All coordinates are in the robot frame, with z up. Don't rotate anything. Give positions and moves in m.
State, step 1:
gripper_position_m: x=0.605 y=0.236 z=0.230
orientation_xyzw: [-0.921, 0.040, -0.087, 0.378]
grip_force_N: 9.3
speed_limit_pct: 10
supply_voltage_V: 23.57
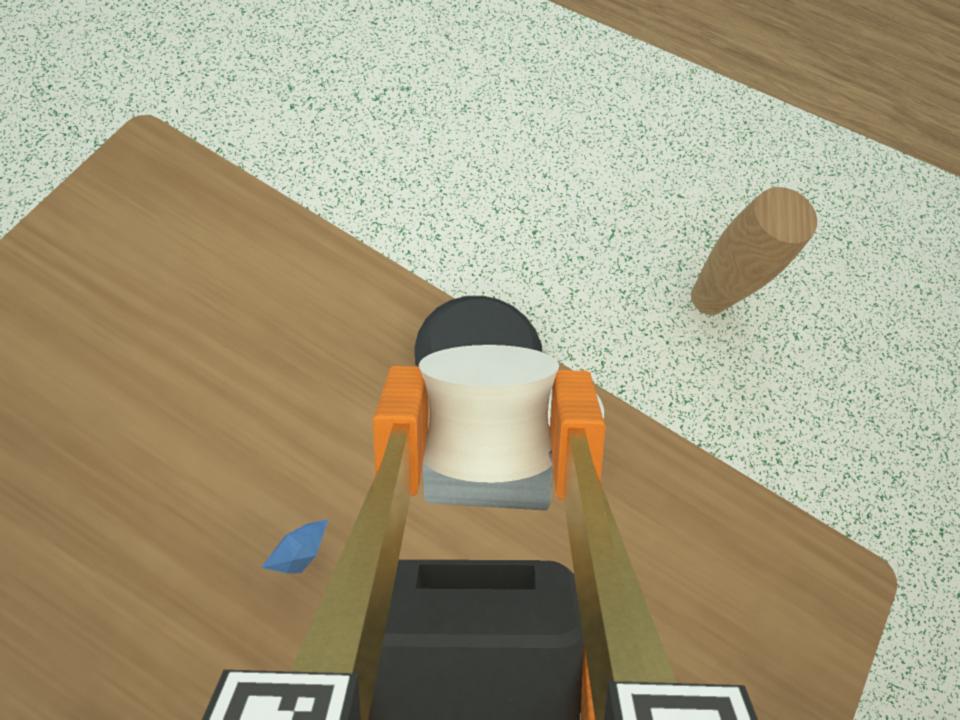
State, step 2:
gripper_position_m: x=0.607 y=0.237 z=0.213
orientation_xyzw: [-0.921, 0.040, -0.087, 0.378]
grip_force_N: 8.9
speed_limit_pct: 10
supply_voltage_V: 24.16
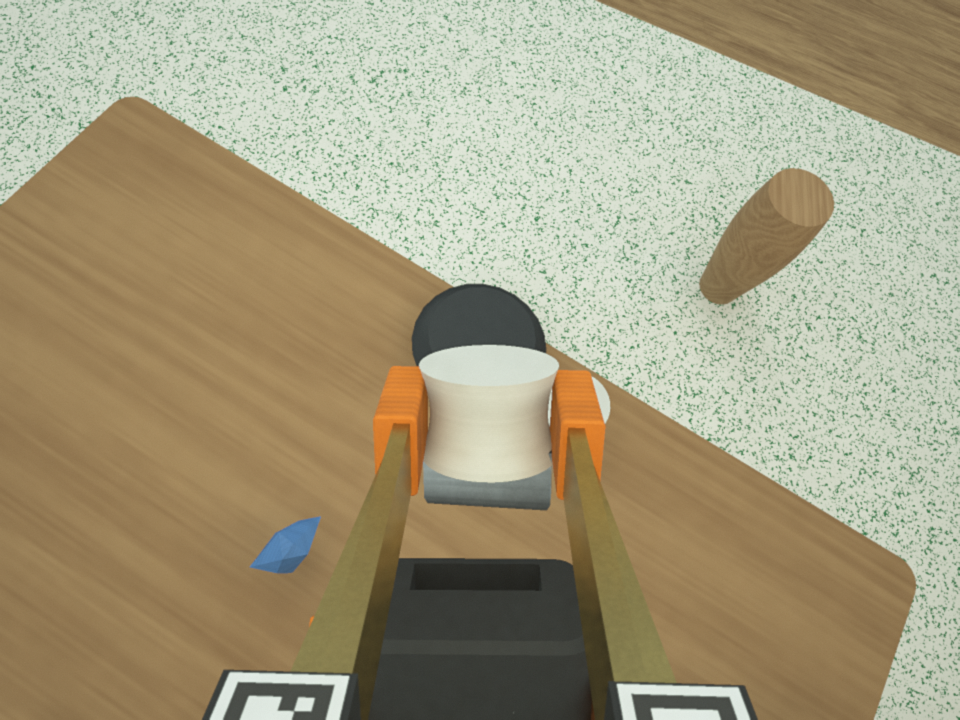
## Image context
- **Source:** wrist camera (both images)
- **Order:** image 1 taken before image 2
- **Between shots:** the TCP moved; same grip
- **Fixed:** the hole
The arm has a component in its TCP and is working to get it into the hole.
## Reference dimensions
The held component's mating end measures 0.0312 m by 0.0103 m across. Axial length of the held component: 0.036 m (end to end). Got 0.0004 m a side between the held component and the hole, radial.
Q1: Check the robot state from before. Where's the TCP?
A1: x=0.607 y=0.237 z=0.213

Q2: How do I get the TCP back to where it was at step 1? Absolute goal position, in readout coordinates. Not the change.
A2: x=0.605 y=0.236 z=0.230
